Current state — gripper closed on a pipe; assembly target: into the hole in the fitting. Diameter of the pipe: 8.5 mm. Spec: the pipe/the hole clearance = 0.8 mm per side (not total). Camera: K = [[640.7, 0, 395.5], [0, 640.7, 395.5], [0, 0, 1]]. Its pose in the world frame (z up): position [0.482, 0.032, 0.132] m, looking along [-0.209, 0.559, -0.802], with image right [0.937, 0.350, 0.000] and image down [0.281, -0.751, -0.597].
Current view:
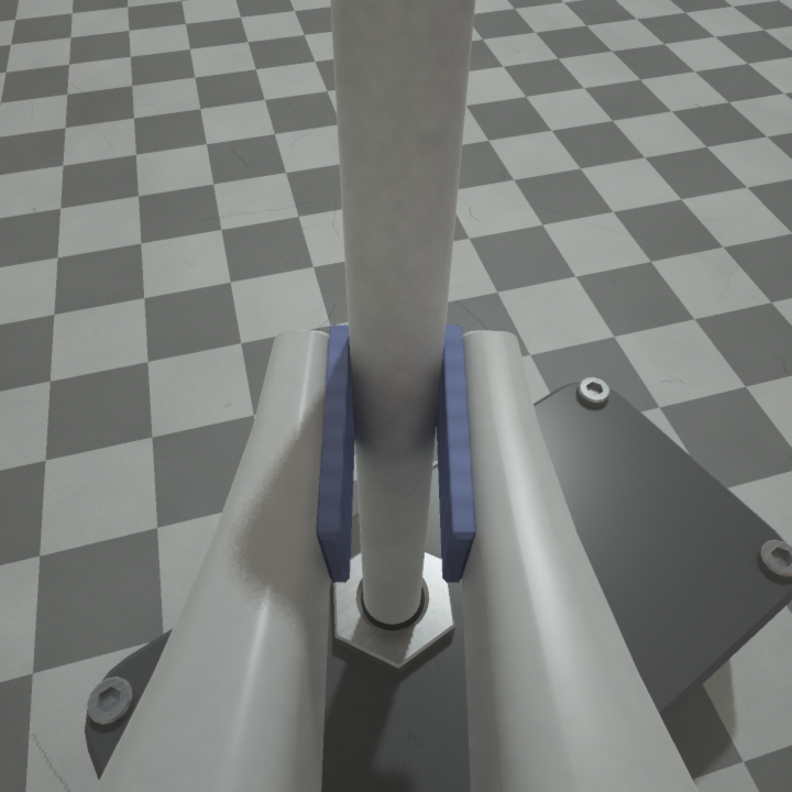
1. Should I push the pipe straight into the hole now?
No. Tilt the pipe's rear end 6° towards the camera, pivoting on its tip. Shift the pipe 2 mm away from the camera. Then push it straight in.
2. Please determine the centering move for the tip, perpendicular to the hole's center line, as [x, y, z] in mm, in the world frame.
[-0.5, 1.5, 0.0]
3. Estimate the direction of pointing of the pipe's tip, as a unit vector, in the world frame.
[0.02, -0.10, -0.99]
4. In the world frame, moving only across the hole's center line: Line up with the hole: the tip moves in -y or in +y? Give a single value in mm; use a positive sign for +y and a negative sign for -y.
+1
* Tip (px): (392, 596)
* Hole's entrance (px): (392, 596)
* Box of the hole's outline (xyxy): [360, 565, 425, 629]
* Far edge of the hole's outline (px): (392, 565)
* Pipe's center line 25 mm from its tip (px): (393, 503)
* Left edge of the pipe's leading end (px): (363, 596)
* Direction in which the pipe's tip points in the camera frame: [-0.01, 0.68, 0.74]
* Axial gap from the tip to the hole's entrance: 4 mm
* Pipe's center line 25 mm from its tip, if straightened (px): (391, 522)
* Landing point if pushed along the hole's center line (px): (392, 606)
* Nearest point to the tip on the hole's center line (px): (392, 586)
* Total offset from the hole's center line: 2 mm
